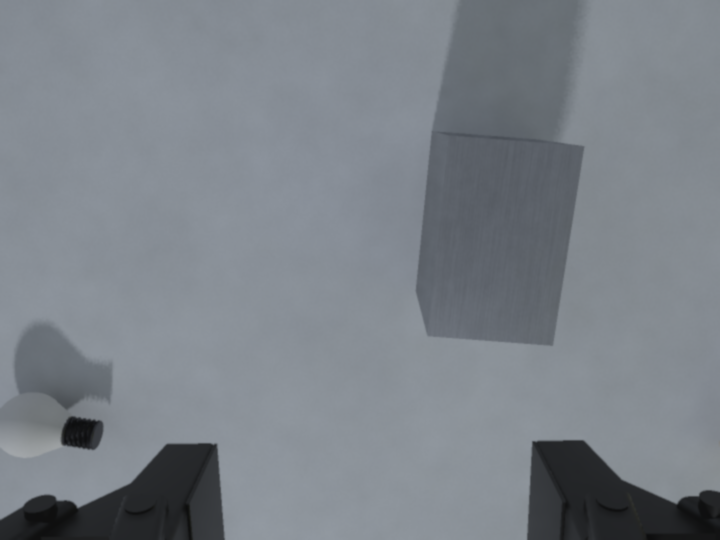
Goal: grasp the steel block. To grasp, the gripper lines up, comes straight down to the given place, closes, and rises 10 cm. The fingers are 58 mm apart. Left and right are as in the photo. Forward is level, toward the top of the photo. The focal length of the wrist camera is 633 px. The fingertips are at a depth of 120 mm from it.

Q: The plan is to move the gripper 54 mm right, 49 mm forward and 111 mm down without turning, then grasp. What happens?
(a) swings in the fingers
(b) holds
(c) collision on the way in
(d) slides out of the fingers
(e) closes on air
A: c

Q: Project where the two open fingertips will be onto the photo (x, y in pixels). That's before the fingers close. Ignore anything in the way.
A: [447, 180] and [619, 177]

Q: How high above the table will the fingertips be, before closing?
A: 22 mm

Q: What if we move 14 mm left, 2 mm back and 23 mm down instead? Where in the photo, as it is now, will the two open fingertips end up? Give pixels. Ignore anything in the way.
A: [185, 445] and [442, 442]

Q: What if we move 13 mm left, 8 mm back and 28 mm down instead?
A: [195, 460] and [442, 458]

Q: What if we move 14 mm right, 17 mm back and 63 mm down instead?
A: [320, 424] and [519, 423]
